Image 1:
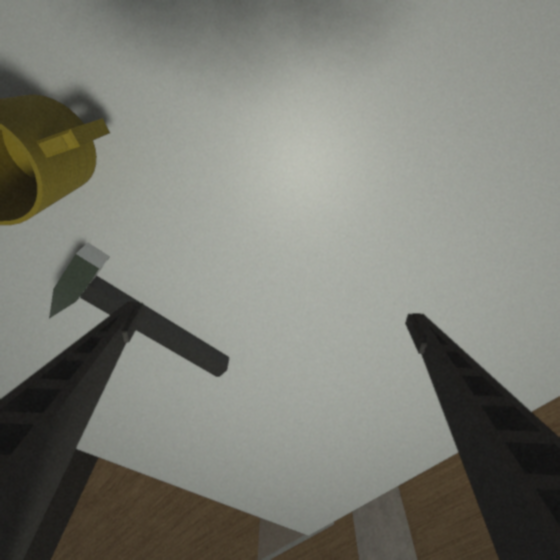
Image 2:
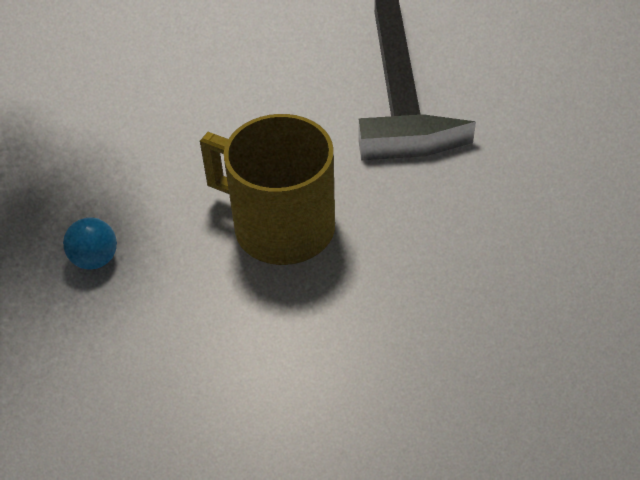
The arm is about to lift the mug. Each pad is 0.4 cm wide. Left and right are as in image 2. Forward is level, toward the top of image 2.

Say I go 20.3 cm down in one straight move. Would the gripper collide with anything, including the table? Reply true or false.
false
